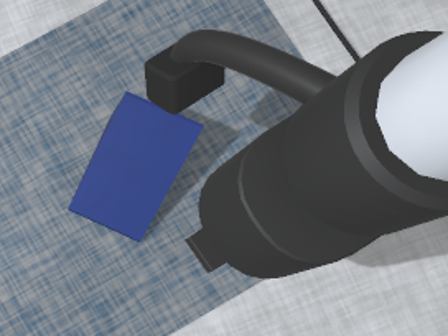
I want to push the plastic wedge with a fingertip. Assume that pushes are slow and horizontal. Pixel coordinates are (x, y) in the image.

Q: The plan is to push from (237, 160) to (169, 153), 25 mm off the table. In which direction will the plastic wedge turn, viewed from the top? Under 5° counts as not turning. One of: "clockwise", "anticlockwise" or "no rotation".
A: no rotation
